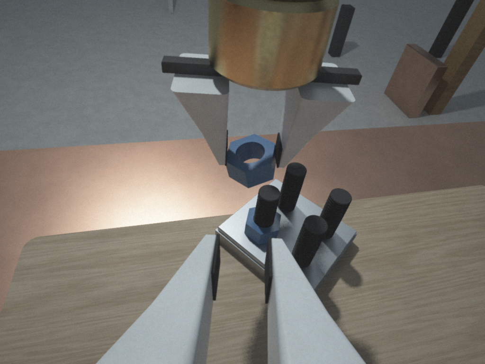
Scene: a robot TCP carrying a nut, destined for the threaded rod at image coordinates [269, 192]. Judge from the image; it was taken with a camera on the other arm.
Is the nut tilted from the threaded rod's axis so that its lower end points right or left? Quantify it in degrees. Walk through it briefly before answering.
Lower end at (253, 168)
10 mm back along its center line: (251, 159)
If it were straight, that would be at (254, 158)
The difference has a component of 3.0 px left
At about 1.42 px/mm, that's 3.0 / 1.42 = 2.1 mm
Its back end leans asin(2.1 / 10) = 12° that way, so its lower end points right
Answer: 12° right
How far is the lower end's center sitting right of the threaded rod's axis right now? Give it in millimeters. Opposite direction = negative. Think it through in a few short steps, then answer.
Lower end at (253, 168), threaded rod at (269, 192)
Gap along the axis ≈ 42.6 mm
Pushed straight on, it lands at (247, 205)
Its miss has a component of 19.2 px left
Scale that way ≈ 1.18 px/mm
Offset = 19.2 / 1.18 = 16.3 mm
Answer: -16.3
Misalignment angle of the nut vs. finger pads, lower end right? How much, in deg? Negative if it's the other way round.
13
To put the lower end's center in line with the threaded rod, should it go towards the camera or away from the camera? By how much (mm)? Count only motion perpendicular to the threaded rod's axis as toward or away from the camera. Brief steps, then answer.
Lower end at (253, 168), threaded rod at (269, 192)
Gap along the axis ≈ 42.6 mm
Pushed straight on, it lands at (247, 205)
Its miss has a component of 17.0 px towards the camera
Scale that way ≈ 0.89 px/mm
Offset = 17.0 / 0.89 = 19.1 mm
Answer: 19.1 mm away
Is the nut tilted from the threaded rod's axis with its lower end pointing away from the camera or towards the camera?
away
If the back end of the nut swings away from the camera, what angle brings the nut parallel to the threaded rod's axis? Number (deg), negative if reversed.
6
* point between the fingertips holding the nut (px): (251, 158)
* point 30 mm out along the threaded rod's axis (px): (275, 167)
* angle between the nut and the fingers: 14°
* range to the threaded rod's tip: 26.0 cm
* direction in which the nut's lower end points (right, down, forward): [0.15, 0.63, 0.76]
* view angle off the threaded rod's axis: 43°
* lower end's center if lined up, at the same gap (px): (277, 155)
